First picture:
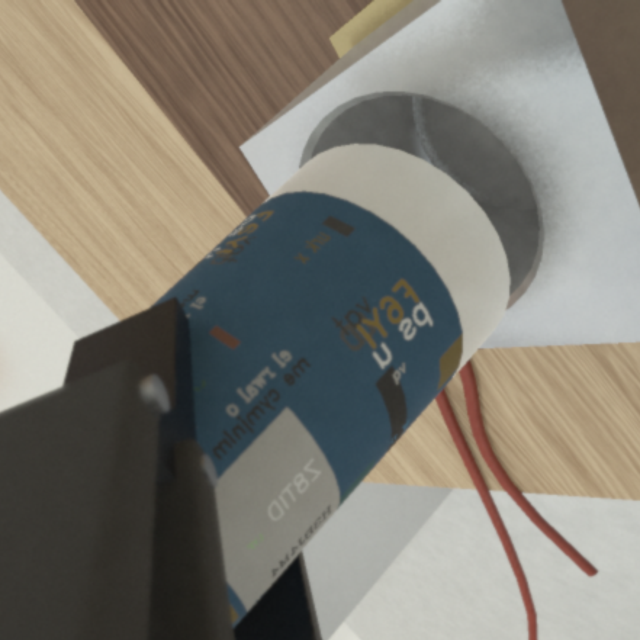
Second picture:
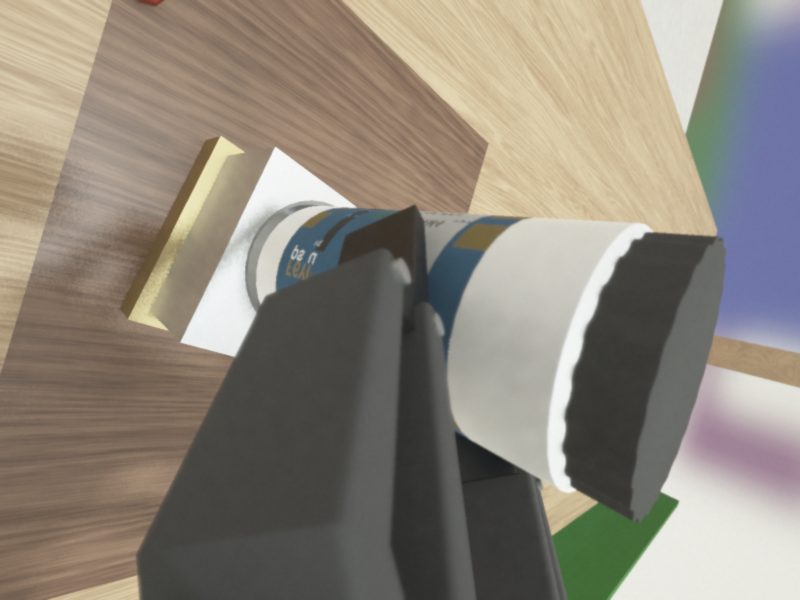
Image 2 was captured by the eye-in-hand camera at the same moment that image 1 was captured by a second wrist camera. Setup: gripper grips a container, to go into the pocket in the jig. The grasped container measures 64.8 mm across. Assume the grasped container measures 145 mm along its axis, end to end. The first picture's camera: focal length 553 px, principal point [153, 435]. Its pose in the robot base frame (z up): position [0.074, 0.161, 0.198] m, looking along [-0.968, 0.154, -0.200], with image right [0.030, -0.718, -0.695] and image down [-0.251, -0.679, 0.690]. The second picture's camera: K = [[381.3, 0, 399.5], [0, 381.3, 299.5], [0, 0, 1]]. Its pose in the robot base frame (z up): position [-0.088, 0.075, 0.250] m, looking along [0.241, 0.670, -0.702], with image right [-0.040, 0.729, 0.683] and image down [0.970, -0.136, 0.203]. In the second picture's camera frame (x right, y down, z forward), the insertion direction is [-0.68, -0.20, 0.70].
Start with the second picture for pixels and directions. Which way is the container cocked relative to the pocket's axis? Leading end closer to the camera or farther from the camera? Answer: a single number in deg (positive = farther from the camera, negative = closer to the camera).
0

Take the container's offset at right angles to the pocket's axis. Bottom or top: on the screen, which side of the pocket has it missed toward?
bottom

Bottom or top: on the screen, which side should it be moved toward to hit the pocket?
top

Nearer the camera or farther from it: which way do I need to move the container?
Farther from it.

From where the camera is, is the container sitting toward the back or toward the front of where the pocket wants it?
front
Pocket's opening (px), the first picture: [402, 225]
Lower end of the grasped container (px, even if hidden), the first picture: [386, 257]
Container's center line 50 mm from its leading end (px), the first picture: [262, 384]
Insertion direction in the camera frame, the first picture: [0.70, -0.69, 0.20]
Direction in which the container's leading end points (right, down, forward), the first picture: [0.70, -0.69, 0.20]
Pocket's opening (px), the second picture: [314, 271]
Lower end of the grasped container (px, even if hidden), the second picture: [320, 275]
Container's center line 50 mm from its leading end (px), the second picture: [389, 295]
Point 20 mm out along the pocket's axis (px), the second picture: [336, 278]
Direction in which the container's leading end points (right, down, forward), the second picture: [-0.68, -0.20, 0.70]
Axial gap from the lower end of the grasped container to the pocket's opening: 10.8 mm
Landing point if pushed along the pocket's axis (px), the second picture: [309, 271]
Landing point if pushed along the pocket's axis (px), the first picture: [411, 232]
